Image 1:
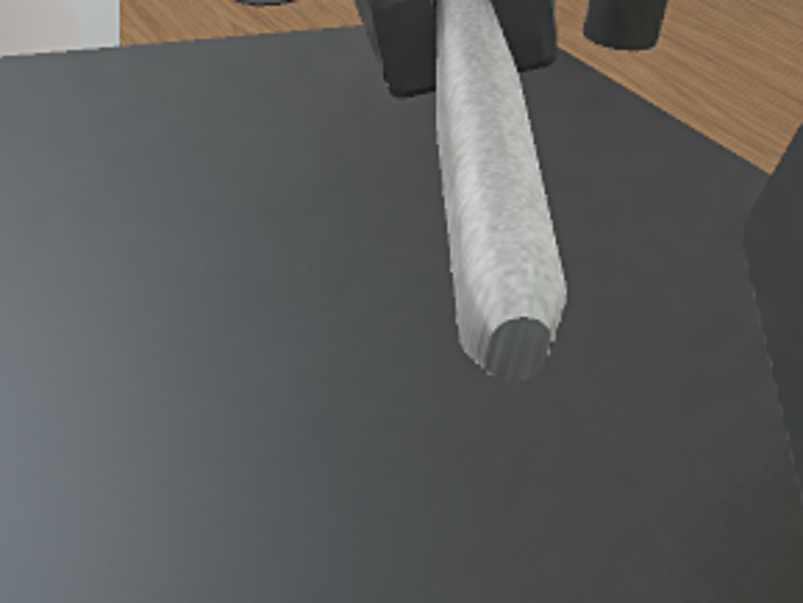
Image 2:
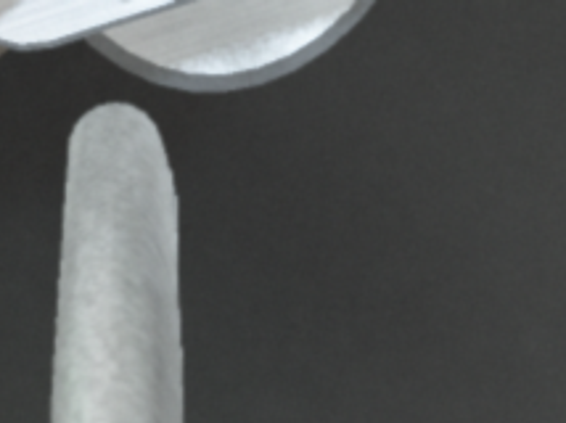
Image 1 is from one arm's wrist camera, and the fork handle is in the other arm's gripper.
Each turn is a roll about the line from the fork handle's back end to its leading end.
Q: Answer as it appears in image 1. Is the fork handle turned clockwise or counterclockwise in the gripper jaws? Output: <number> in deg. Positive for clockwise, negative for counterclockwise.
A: 19
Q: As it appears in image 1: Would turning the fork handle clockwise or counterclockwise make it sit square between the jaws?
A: counterclockwise
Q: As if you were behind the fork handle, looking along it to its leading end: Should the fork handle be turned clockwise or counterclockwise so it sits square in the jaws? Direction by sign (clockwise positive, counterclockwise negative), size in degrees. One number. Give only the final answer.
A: 19
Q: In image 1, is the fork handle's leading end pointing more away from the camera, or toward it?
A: toward
